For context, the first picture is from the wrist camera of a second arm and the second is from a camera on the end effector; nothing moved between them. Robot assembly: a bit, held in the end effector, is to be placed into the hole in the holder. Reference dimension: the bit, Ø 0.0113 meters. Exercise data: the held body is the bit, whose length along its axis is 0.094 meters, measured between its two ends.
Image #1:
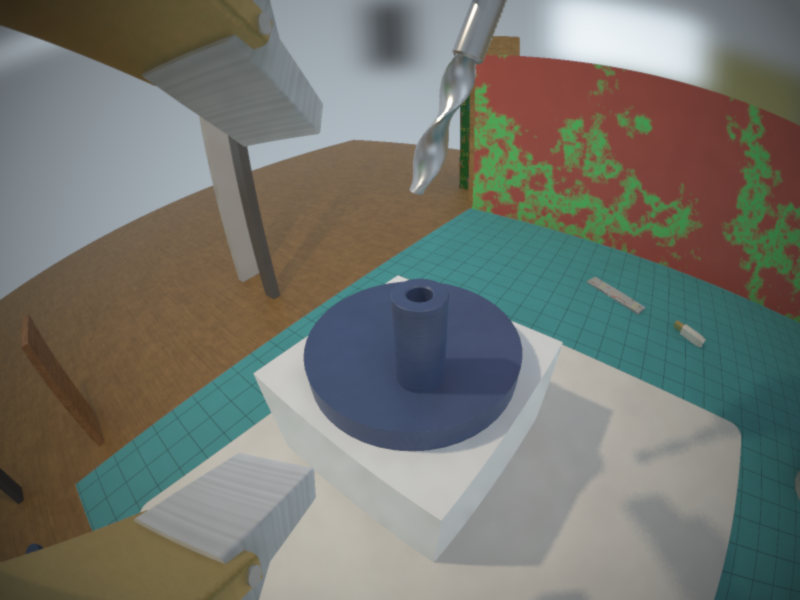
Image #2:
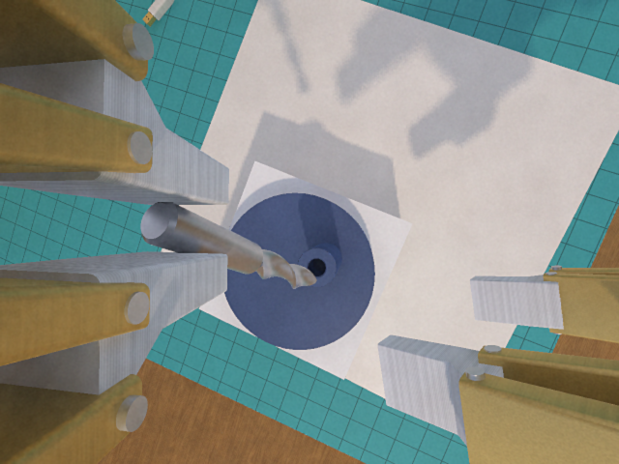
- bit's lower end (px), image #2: [306, 280]
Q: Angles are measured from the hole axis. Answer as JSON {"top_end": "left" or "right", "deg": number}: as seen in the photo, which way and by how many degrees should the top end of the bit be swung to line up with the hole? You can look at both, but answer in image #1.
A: {"top_end": "left", "deg": 21}
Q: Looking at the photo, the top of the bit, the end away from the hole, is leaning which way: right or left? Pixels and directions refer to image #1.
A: right
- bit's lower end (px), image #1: [416, 191]
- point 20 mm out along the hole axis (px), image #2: [311, 272]
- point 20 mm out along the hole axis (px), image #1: [418, 252]
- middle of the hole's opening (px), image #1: [419, 293]
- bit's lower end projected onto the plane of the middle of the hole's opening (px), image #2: [319, 267]
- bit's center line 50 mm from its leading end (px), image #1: [464, 63]
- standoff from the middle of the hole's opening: 0.046 m
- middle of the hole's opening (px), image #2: [316, 267]
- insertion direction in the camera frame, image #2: [0.17, -0.03, 0.98]
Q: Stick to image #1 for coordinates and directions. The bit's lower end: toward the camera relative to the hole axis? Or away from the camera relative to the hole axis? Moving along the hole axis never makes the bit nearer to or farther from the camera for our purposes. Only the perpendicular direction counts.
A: toward
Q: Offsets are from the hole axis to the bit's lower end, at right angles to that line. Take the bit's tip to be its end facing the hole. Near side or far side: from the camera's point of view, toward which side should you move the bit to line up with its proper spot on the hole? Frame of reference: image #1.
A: Far side
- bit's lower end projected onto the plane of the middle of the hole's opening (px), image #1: [418, 296]
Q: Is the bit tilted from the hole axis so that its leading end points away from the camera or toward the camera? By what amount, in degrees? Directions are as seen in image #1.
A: toward, 8 degrees
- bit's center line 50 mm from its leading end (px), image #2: [253, 259]
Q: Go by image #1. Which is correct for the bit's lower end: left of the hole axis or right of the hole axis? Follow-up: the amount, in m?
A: 0.000 m
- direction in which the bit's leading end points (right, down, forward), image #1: [-0.32, 0.83, 0.46]
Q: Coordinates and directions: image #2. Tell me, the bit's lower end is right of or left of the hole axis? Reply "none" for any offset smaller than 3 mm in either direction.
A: none
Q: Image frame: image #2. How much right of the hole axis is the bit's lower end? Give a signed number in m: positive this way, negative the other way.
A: 0.002
